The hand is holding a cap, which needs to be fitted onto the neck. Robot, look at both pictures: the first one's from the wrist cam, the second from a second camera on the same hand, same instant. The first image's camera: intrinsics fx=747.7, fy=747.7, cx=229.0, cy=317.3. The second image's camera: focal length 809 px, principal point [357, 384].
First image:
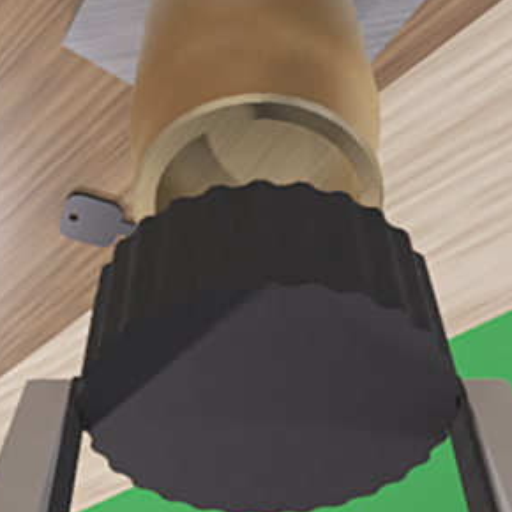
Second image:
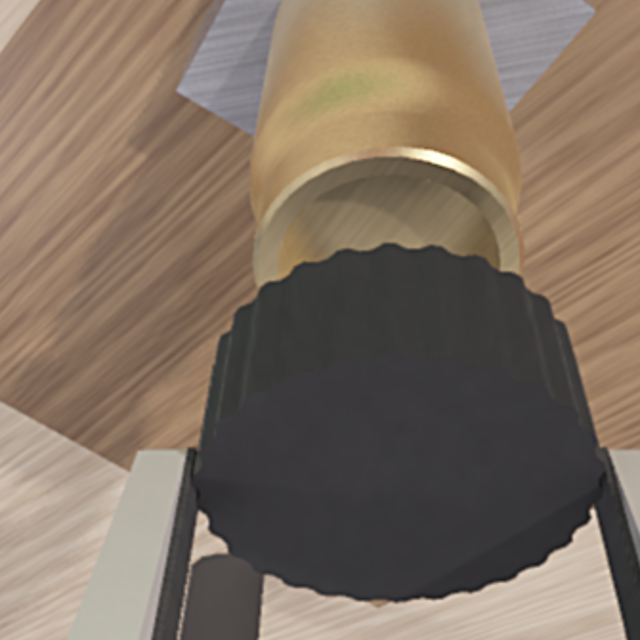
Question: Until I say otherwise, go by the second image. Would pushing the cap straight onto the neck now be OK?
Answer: Yes. It's lined up and straight, so push it straight on.
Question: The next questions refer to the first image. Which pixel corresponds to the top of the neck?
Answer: [257, 211]
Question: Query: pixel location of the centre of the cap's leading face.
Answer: [262, 317]
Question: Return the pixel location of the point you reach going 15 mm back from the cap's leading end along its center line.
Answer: [265, 385]
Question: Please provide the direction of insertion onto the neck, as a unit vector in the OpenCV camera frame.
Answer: [0.00, -0.72, 0.70]
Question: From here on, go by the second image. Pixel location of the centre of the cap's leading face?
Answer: [392, 390]
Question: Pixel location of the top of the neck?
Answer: [388, 273]
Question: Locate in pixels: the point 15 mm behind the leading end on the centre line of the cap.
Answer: [396, 463]
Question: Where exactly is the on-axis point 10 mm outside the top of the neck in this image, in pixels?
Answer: [390, 307]
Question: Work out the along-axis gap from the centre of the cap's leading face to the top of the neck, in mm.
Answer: 30 mm
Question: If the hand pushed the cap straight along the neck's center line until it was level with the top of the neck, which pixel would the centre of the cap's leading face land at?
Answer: [387, 273]
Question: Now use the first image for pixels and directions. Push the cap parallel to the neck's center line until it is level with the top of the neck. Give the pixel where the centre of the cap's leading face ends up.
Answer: [258, 210]
